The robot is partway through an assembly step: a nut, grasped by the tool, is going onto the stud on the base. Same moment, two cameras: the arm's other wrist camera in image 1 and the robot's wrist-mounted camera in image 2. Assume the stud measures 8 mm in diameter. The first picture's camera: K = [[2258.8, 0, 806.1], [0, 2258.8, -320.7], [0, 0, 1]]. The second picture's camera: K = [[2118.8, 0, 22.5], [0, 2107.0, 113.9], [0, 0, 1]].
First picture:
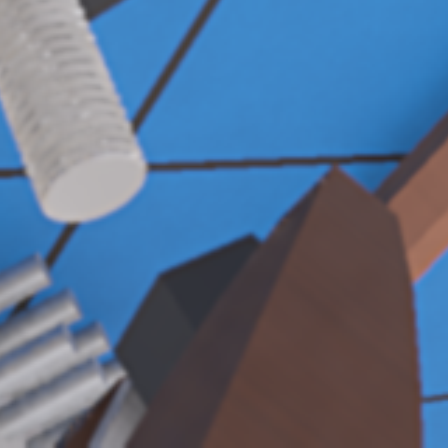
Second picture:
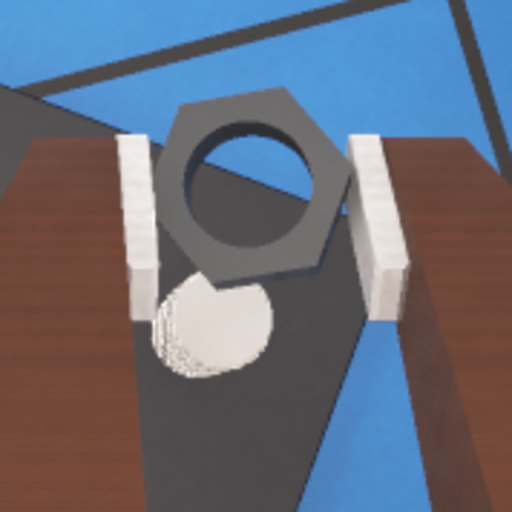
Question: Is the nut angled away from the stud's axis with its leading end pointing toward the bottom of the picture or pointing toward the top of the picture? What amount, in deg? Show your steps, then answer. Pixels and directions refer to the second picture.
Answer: Leading end at x=252, y=196
10 mm back along its center line: x=244, y=177
If it were straight, that would be at x=267, y=180
The difference has a component of 3.1 px toward the top of the picture
At about 14.54 px/mm, that's 3.1 / 14.54 = 0.2 mm
Its tail end leans asin(0.2 / 10) = 1° that way, so its leading end points toward the bottom of the picture
=> 1° down
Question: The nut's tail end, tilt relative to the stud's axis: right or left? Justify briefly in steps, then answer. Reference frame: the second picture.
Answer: Leading end at x=252, y=196
10 mm back along its center line: x=244, y=177
If it were straight, that would be at x=267, y=180
The difference has a component of 22.7 px left
At about 14.71 px/mm, that's 22.7 / 14.71 = 1.5 mm
Its tail end leans asin(1.5 / 10) = 9° that way, so its leading end points right
=> left
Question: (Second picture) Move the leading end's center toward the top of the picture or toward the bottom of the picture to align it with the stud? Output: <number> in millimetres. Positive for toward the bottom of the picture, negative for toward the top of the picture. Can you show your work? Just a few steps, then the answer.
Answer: Leading end at x=252, y=196, stud at x=222, y=318
Gap along the axis ≈ 8.4 mm
Pushed straight on, it lands at x=240, y=208
Its miss has a component of 109.9 px toward the top of the picture
Scale that way ≈ 13.04 px/mm
Offset = 109.9 / 13.04 = 8.4 mm
=> 8.4
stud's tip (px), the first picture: x=95, y=189
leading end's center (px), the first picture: x=204, y=305
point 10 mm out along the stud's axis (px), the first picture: x=138, y=299
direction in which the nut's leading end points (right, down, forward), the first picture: [-0.60, -0.54, 0.58]
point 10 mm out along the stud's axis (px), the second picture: x=235, y=311
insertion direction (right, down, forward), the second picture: [0.00, 0.15, 0.99]
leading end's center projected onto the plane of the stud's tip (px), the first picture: x=167, y=216
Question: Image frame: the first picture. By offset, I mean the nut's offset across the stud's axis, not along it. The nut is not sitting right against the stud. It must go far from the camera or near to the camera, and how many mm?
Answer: Near to the camera, by 7.6 mm.
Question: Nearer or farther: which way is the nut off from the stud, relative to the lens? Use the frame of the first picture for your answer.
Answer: Farther
